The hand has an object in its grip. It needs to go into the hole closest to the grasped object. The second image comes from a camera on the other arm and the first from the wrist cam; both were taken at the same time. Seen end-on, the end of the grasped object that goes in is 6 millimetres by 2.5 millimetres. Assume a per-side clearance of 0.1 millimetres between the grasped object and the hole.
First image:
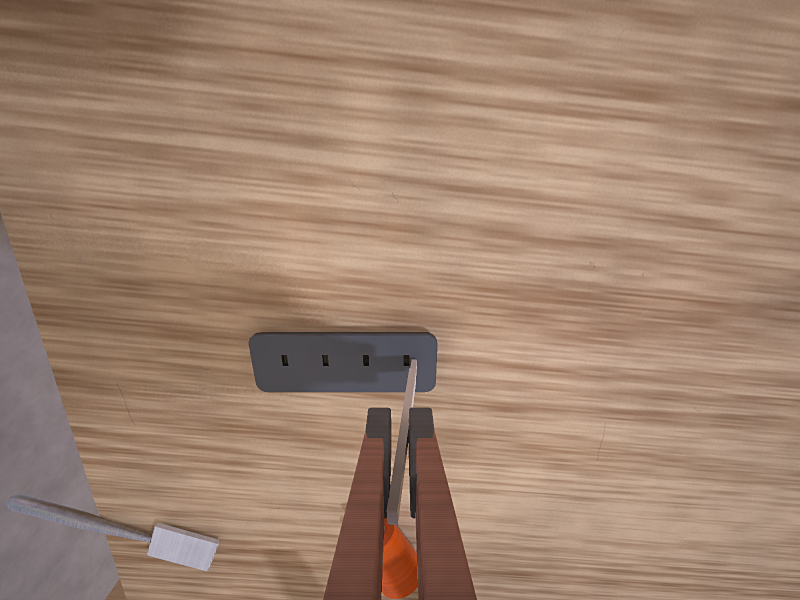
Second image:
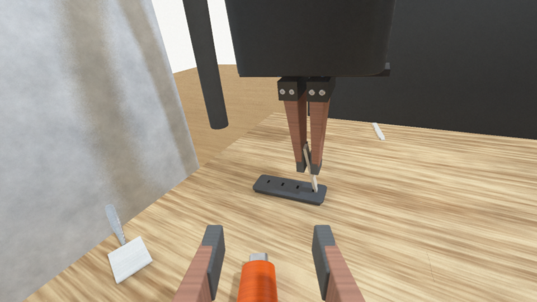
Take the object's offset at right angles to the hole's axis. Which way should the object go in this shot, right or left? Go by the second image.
It should go left.
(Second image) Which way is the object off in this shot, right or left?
It's off to the right.
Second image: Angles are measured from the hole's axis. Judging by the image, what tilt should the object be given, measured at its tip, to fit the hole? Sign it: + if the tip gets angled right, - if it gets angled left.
-10°
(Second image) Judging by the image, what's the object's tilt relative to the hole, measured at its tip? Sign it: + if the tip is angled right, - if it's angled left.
10°
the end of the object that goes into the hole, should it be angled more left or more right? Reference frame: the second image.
left
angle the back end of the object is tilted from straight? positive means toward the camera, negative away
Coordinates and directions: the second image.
+9°
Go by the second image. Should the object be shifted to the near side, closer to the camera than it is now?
No
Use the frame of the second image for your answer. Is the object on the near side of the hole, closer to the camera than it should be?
Yes
